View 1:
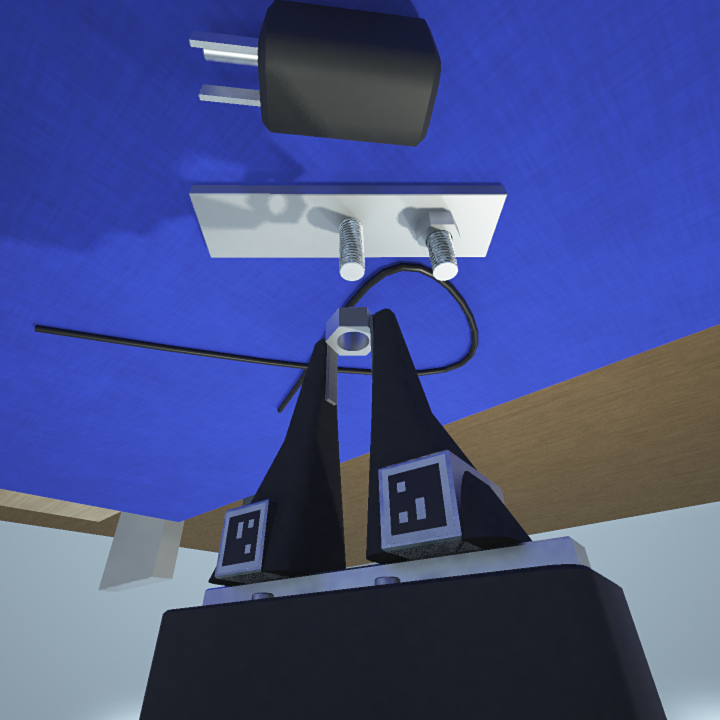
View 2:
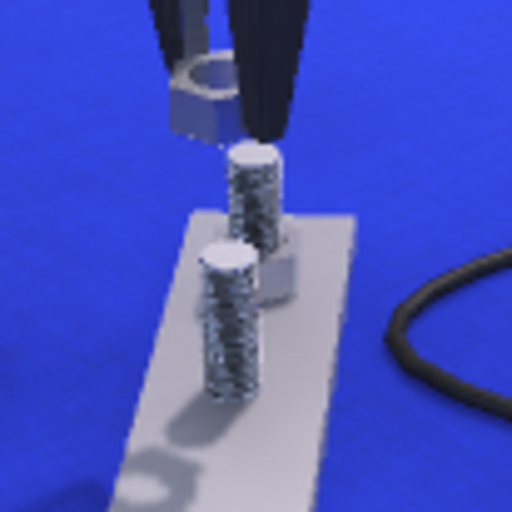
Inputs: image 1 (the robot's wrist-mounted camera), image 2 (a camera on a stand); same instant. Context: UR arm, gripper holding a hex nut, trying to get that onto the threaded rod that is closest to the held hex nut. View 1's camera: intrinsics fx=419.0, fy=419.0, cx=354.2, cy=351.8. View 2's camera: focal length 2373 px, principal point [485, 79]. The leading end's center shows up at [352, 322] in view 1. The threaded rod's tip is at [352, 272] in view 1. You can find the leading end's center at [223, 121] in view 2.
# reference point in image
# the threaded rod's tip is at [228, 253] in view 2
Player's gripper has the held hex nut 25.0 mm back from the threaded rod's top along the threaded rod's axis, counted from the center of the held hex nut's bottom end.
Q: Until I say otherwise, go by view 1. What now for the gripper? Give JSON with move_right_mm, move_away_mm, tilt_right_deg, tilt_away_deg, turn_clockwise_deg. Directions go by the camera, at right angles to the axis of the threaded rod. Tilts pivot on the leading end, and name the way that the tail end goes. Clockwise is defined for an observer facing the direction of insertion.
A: {"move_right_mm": 0.2, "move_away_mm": 0.3, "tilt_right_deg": 0, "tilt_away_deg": 0, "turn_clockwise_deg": 0}
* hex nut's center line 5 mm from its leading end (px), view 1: [352, 333]
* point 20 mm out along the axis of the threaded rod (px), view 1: [353, 311]
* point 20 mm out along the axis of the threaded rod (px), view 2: [226, 147]
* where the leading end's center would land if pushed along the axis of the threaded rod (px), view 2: [227, 254]
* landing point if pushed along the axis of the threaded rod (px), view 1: [351, 271]
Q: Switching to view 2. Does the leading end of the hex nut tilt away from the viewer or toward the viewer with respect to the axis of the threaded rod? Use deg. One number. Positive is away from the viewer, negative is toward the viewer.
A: 0
